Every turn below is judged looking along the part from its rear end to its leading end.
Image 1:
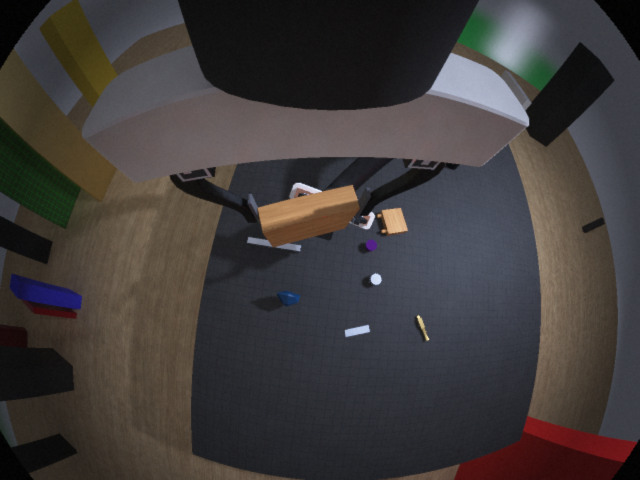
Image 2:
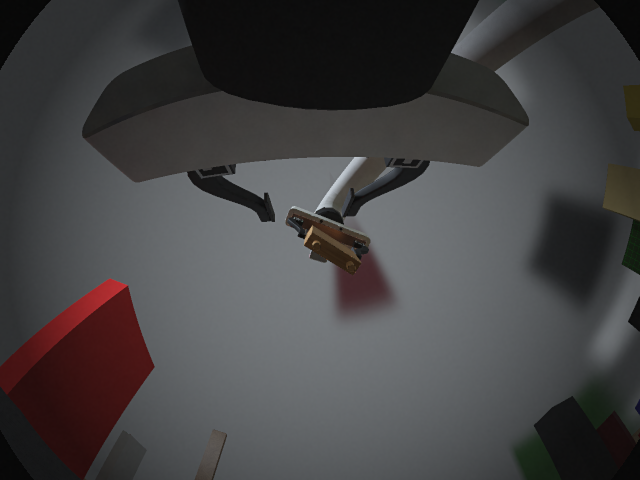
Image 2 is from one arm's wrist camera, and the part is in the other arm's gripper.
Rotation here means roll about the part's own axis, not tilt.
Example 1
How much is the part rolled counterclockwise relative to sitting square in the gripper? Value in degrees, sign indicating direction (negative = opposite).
11
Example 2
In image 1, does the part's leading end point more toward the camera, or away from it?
Away
